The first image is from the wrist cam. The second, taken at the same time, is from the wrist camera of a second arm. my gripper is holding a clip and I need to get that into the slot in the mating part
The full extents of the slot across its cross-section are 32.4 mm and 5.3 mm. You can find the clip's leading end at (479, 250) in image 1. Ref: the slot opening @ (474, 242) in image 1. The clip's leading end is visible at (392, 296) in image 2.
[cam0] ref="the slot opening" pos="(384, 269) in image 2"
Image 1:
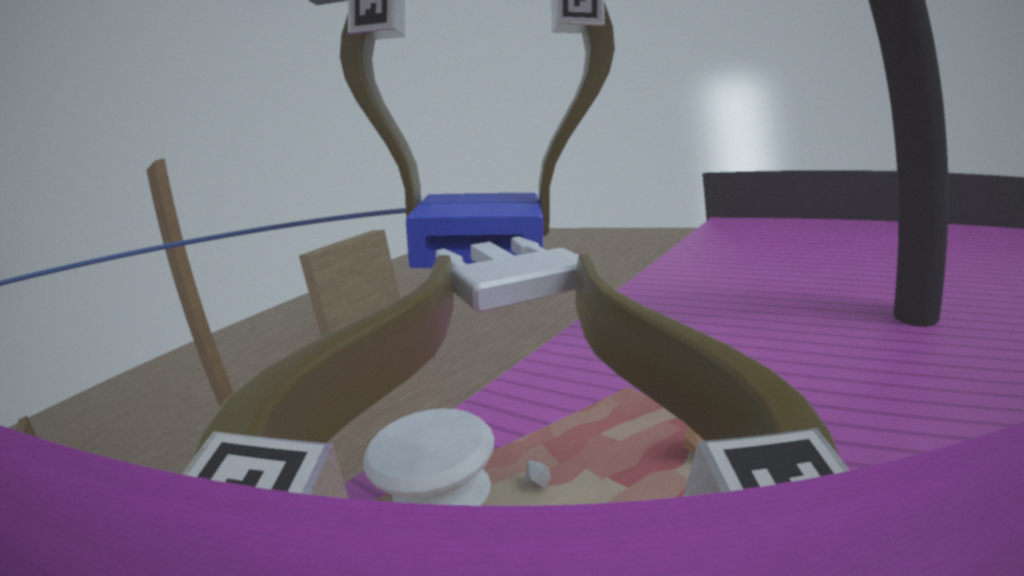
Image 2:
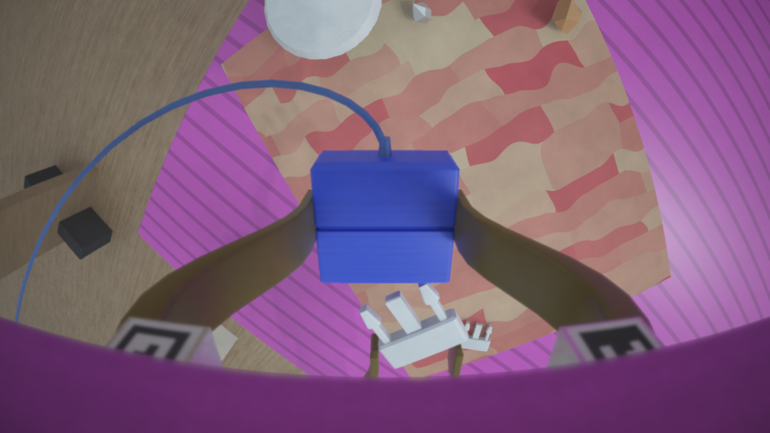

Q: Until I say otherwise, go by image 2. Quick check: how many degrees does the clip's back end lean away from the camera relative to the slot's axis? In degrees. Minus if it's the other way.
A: 1
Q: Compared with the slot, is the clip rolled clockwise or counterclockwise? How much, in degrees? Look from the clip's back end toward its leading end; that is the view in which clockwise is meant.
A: 0°
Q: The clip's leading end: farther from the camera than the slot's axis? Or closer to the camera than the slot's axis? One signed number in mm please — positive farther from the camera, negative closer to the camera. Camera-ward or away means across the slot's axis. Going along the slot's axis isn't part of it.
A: -1
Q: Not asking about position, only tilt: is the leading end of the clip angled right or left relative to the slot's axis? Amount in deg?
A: 29° left
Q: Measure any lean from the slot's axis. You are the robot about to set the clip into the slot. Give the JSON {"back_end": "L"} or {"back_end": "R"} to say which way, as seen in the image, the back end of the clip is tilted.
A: {"back_end": "R"}
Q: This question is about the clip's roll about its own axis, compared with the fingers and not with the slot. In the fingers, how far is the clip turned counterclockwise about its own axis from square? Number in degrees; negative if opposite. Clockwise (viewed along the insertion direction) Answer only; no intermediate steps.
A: 0
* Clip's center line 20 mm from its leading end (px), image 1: (511, 269)
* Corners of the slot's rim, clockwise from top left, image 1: (424, 235), (523, 234), (523, 249), (425, 250)
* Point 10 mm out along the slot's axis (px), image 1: (471, 251)
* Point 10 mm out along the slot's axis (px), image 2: (384, 292)
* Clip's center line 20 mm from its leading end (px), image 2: (415, 329)
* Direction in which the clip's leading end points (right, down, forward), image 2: [-0.49, -0.79, -0.37]
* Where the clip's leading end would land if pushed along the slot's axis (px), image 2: (392, 271)
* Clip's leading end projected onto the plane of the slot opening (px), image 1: (482, 239)
